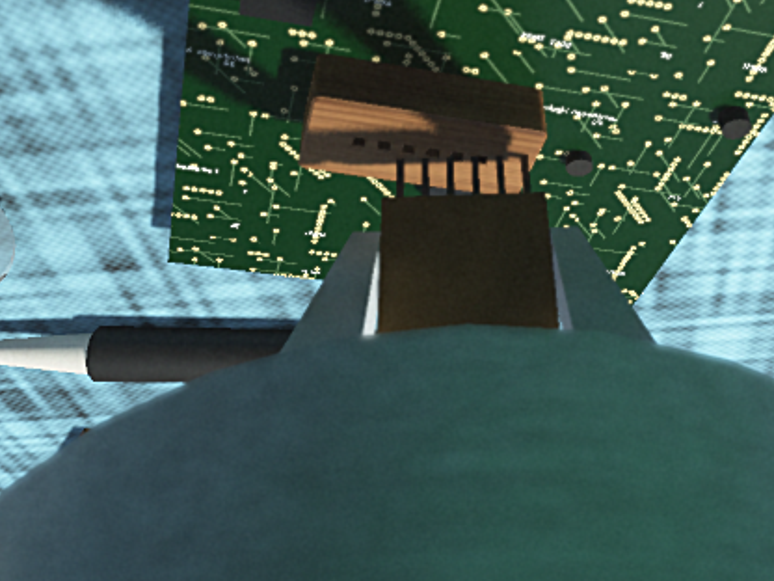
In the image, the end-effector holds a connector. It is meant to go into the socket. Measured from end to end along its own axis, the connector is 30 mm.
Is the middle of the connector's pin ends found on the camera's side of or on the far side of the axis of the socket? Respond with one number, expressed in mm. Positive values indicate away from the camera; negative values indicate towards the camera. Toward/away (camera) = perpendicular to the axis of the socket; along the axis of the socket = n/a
1.5

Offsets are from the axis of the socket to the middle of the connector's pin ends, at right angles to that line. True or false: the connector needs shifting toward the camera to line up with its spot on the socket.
True

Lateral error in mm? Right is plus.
5.8 mm

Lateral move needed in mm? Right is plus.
-5.8 mm

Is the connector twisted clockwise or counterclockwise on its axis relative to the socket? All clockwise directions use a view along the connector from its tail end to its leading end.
Counterclockwise

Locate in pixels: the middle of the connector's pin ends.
[462, 159]

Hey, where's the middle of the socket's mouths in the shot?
[421, 151]

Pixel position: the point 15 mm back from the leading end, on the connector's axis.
[465, 250]

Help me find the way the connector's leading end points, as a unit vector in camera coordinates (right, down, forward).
[-0.02, -0.72, 0.70]

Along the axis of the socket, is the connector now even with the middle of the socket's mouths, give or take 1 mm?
Yes

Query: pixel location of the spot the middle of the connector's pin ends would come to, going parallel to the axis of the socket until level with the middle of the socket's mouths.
[462, 158]

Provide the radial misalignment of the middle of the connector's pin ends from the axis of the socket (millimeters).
6.0
